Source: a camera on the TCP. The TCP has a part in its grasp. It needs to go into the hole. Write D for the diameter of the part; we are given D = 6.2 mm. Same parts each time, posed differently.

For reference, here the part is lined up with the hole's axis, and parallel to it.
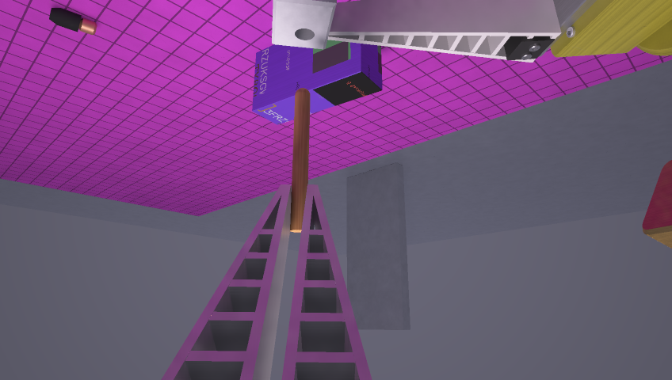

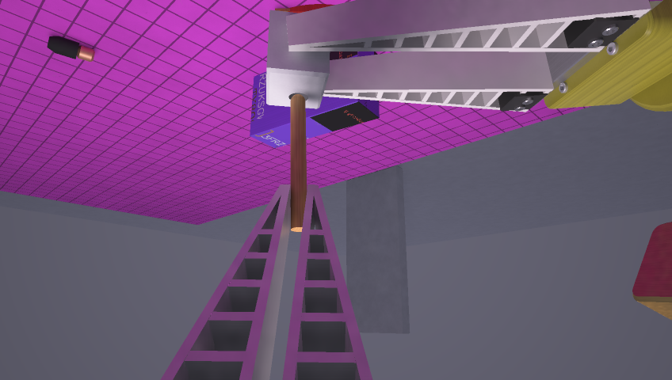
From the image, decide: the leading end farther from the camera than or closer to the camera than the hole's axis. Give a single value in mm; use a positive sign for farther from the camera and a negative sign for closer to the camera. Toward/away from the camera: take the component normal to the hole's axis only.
-2.3

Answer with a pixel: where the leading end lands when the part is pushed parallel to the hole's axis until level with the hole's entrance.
(297, 95)

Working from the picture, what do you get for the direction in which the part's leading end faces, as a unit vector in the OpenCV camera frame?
[-0.04, -0.93, 0.37]

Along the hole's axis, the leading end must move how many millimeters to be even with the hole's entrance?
0.2 mm

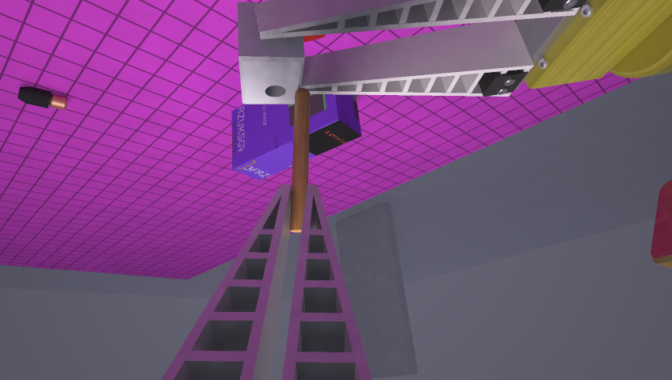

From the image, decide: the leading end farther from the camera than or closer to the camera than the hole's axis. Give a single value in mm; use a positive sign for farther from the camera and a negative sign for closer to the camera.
-1.3

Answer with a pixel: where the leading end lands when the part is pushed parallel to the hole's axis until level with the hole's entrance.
(302, 88)

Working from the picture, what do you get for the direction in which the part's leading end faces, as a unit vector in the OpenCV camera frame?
[0.01, -0.97, 0.25]

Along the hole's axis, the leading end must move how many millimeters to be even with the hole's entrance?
0.2 mm

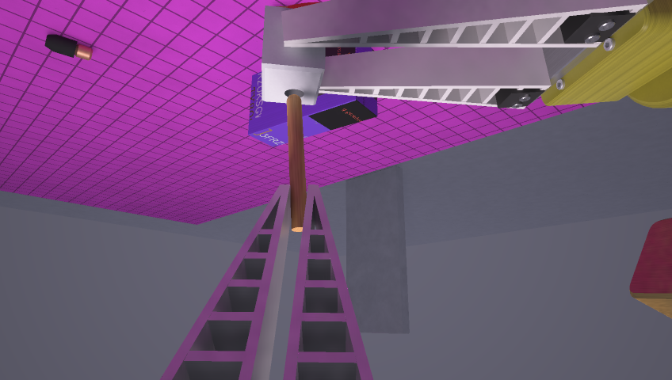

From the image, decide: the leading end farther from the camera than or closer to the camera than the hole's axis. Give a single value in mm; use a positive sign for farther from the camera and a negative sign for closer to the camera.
-1.3

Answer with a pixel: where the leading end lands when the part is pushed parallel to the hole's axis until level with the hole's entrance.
(293, 92)

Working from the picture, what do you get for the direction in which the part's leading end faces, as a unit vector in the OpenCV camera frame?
[-0.07, -0.93, 0.36]

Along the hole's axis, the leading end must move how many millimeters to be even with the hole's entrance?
1.6 mm

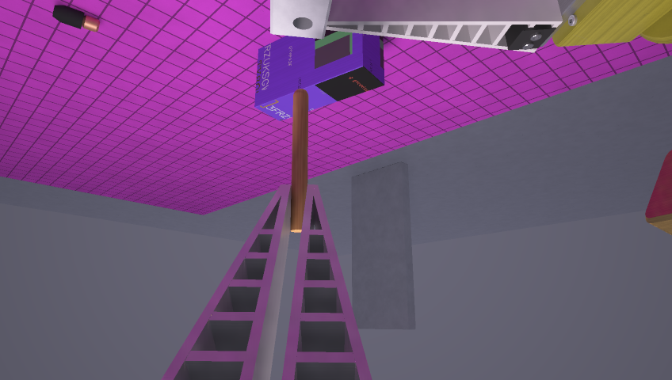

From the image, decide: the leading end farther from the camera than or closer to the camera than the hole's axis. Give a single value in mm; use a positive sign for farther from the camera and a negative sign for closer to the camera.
2.5

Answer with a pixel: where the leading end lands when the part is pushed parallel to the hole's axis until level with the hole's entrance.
(303, 27)

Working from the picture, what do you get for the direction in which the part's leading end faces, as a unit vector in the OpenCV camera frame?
[-0.01, -0.97, 0.26]

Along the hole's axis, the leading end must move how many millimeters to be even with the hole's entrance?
29.1 mm

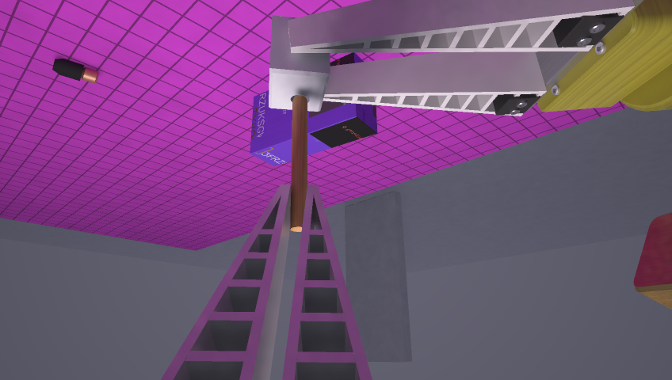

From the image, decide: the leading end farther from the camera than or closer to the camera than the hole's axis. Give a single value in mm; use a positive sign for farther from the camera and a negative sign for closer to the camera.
-7.3

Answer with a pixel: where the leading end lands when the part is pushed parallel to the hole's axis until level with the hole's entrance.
(300, 90)

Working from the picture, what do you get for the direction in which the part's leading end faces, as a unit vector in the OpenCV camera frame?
[-0.02, -0.93, 0.38]

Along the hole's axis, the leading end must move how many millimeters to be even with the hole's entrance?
2.5 mm
